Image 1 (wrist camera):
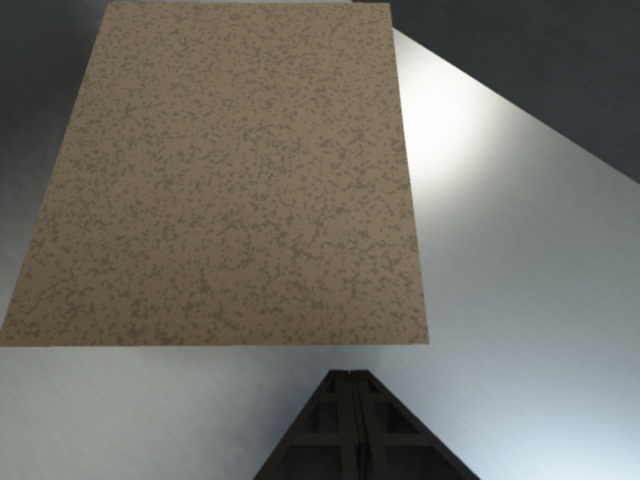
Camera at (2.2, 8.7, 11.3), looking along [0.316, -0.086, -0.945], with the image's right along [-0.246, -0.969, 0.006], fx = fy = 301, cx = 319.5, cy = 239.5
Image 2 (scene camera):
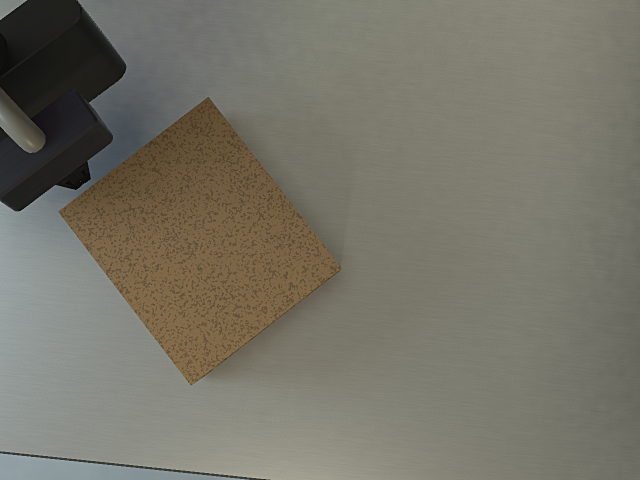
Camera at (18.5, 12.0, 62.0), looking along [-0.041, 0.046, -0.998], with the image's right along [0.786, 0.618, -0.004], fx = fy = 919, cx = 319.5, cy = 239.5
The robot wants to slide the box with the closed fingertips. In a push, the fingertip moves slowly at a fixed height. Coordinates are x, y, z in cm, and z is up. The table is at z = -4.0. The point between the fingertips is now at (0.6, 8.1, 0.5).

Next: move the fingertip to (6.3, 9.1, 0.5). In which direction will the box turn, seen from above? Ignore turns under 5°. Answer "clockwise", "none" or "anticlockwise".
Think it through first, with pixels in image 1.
The push goes from (348, 388) to (281, 238).
In image 1, it goes mostly up.
The center of mass is at (252, 181). Projected to the push's height, it's at (245, 163).
The push's line passes through the center of mass.
Pushing up, through the center of mass, slides it with almost no turn.
Answer: none

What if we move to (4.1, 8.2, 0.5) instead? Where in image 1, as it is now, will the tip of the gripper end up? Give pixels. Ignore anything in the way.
(320, 287)

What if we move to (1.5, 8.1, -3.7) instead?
(334, 355)
